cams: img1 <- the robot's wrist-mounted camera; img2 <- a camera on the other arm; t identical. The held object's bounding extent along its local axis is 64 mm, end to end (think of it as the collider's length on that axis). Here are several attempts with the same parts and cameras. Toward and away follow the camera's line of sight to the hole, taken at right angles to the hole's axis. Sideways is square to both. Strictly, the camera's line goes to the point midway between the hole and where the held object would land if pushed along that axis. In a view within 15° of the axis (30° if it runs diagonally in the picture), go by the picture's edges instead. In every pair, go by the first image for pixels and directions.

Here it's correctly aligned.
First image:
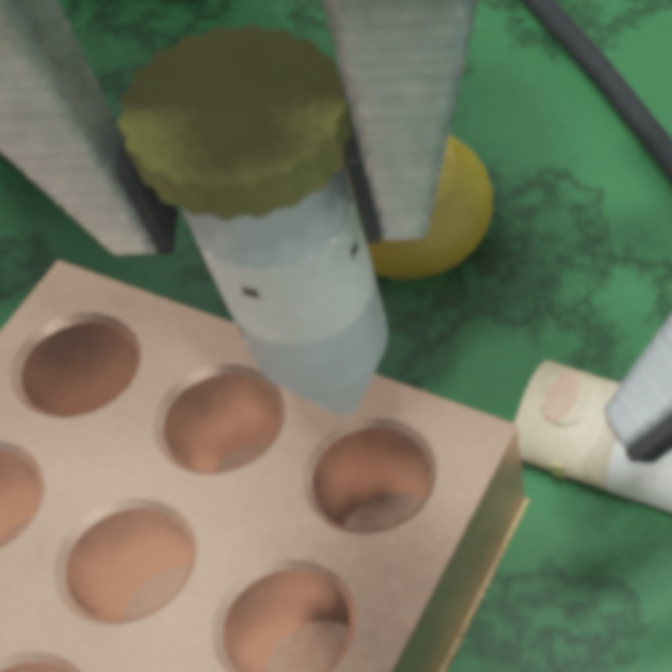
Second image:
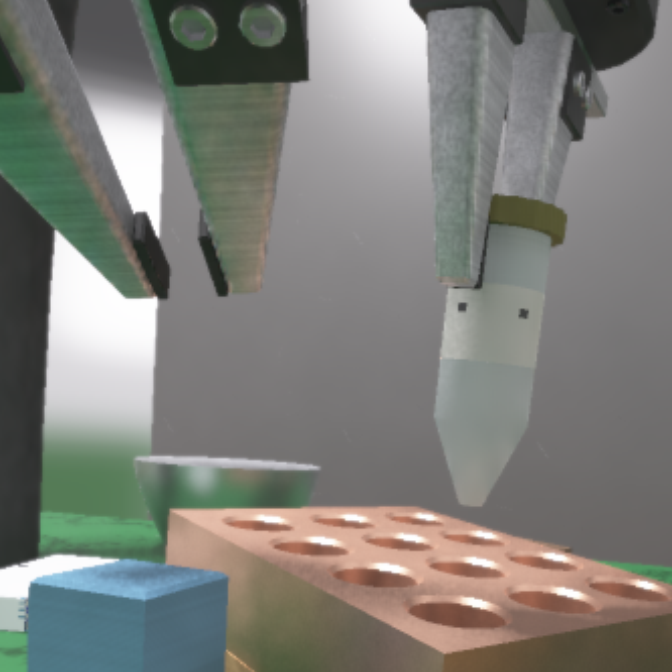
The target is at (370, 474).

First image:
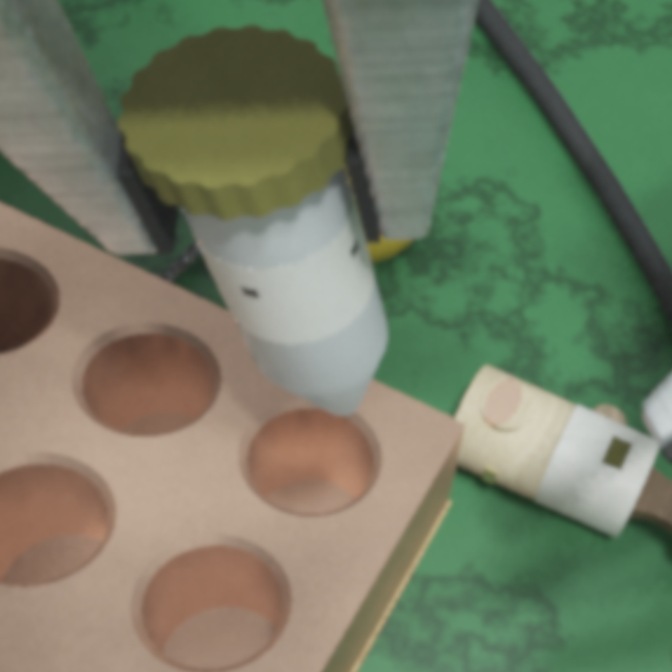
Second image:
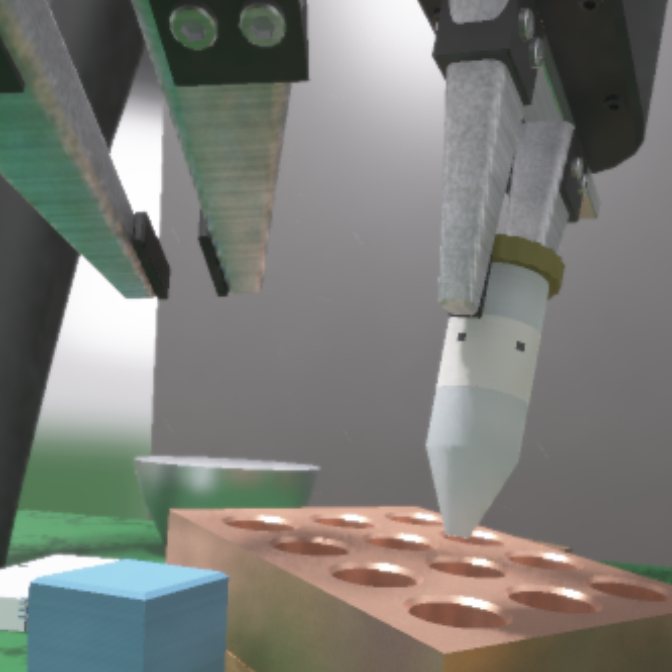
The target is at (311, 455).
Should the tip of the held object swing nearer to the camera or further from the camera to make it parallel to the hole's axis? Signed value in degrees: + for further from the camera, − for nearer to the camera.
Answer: -1

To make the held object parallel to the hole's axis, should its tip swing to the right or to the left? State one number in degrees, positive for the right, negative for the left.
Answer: -13

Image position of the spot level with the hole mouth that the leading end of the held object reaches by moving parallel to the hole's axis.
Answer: (341, 458)

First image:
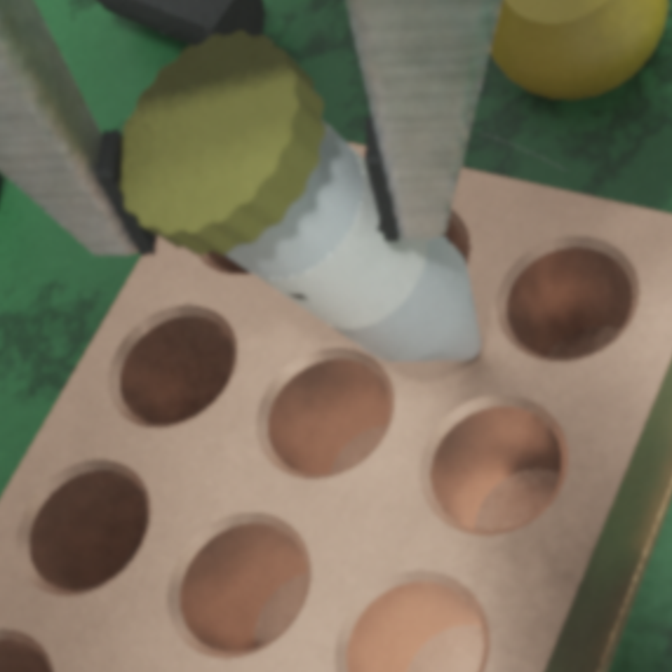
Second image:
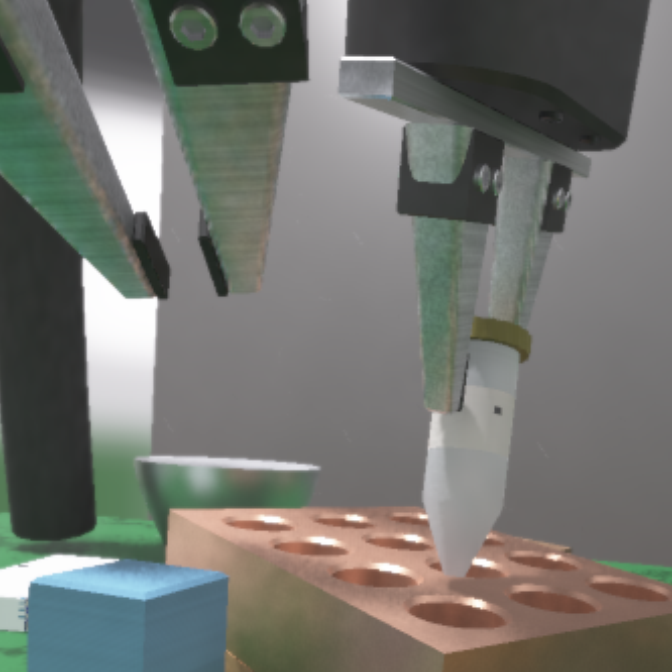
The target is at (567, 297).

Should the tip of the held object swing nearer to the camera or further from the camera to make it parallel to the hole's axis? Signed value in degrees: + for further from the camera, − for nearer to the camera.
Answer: -1

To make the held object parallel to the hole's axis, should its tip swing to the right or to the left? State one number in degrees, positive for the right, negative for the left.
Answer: -13

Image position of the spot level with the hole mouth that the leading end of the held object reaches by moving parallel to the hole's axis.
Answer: (472, 355)

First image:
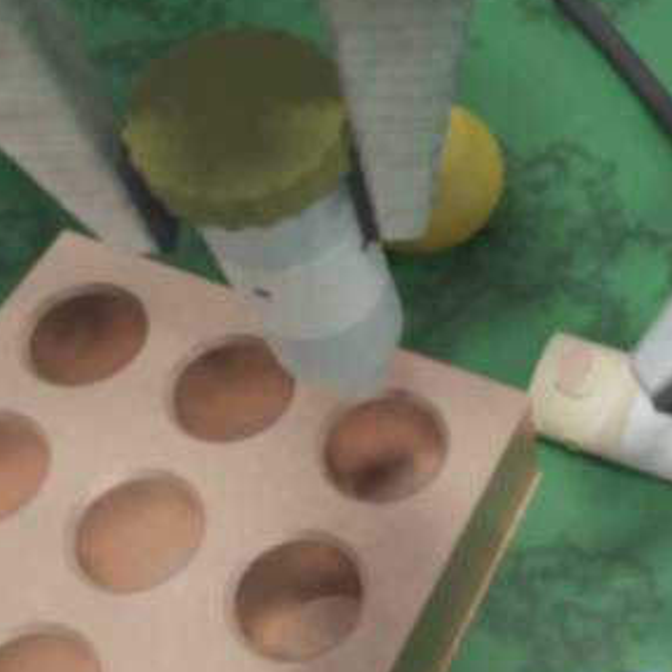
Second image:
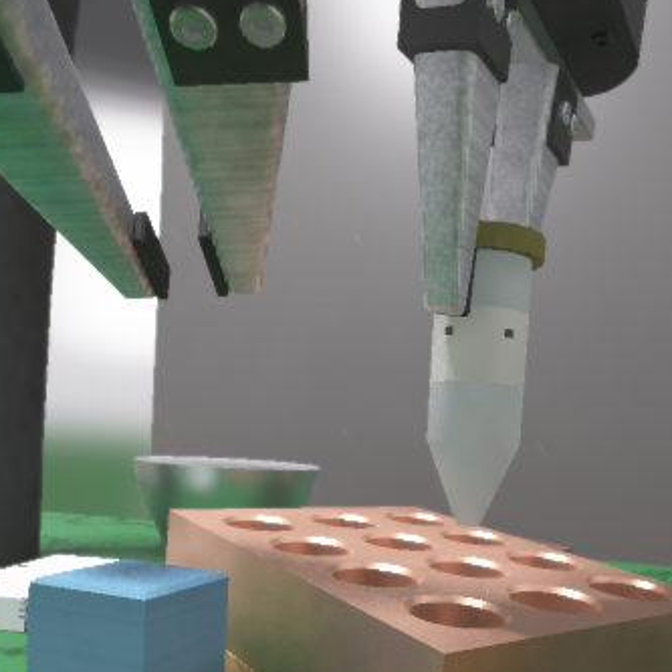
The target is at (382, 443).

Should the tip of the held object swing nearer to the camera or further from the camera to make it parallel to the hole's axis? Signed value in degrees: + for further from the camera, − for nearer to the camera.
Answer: -3

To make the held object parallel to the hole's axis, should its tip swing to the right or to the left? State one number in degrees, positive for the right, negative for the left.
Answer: -4

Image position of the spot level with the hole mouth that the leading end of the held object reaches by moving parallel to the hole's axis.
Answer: (383, 444)

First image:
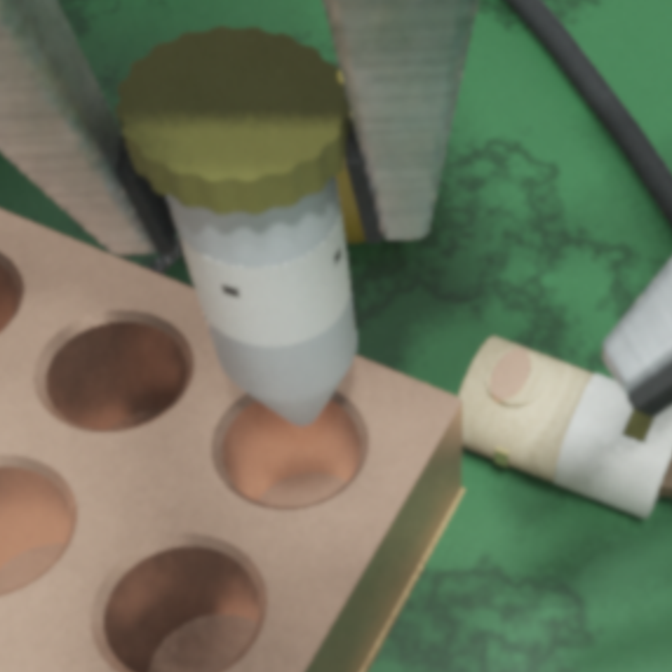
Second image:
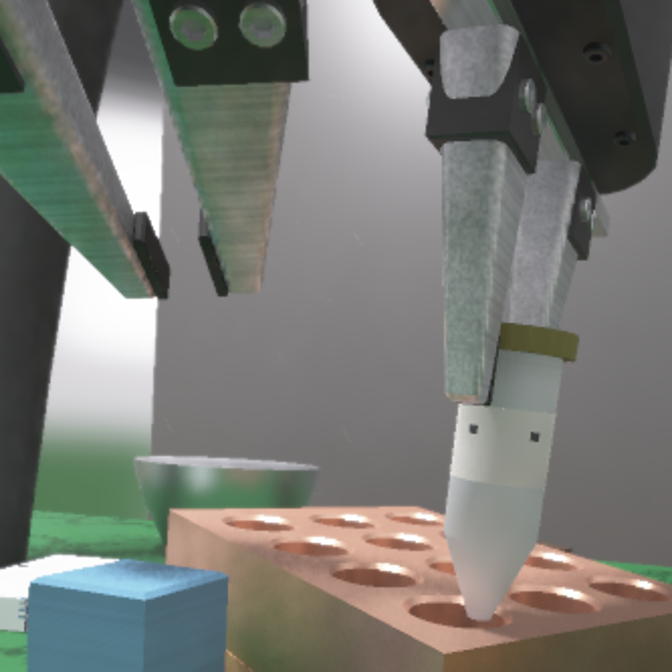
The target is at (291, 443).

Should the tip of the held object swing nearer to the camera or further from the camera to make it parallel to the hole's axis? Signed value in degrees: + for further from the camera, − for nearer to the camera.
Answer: 0

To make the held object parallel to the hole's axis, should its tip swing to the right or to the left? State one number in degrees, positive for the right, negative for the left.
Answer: 0

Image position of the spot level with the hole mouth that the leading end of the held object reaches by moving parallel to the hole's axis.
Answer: (302, 413)
